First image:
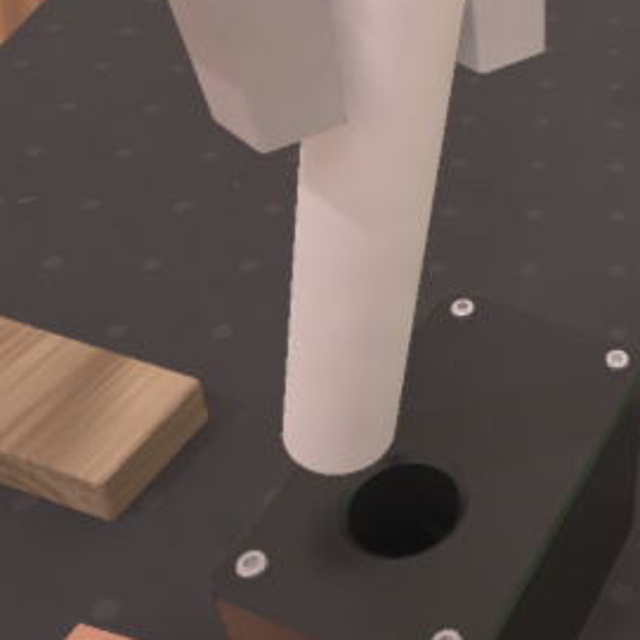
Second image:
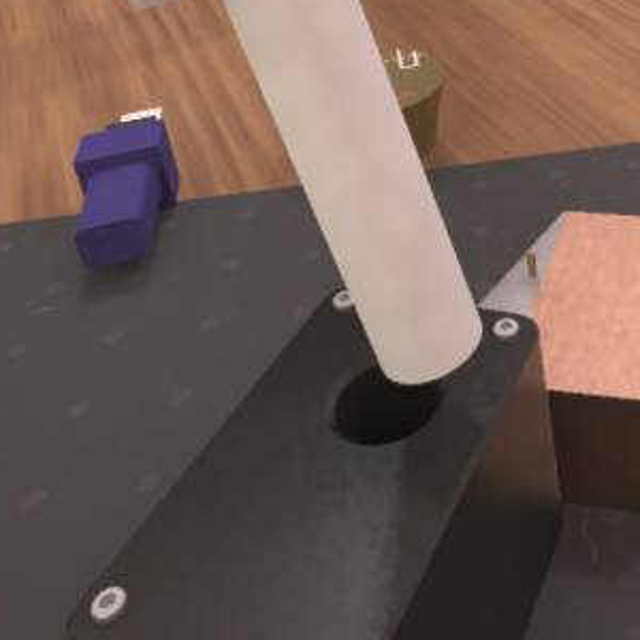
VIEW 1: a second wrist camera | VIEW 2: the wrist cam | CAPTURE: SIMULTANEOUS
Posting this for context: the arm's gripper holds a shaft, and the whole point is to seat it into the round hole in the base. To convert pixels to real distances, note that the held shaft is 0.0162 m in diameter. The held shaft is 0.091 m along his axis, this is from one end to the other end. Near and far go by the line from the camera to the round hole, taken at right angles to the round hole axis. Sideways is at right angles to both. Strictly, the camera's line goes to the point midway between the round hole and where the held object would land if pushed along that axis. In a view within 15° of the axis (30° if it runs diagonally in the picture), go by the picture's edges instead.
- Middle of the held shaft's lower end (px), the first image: [339, 428]
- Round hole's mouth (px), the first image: [404, 503]
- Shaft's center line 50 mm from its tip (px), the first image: [367, 188]
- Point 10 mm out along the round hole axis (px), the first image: [399, 462]
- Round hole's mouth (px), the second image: [386, 395]
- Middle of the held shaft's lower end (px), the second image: [431, 343]
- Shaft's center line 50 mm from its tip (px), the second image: [315, 57]
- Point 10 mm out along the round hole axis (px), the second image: [376, 347]
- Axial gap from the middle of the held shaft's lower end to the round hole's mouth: 13.0 mm
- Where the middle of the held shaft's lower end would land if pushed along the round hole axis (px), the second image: [443, 406]
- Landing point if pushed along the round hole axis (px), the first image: [348, 482]

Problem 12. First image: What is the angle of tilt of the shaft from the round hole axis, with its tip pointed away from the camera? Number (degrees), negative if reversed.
6

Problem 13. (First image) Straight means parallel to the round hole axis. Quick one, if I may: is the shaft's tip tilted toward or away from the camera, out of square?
Away

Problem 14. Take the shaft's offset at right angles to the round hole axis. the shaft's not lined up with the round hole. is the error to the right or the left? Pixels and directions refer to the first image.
to the left

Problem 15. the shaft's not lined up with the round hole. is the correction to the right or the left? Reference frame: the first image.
to the right

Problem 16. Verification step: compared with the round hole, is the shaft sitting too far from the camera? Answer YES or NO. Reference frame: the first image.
YES

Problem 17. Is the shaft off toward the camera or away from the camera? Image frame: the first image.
away from the camera

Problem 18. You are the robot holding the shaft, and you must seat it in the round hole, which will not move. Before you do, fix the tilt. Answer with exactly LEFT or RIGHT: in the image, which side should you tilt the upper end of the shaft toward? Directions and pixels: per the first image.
LEFT

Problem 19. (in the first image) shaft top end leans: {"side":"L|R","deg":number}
{"side":"R","deg":9}
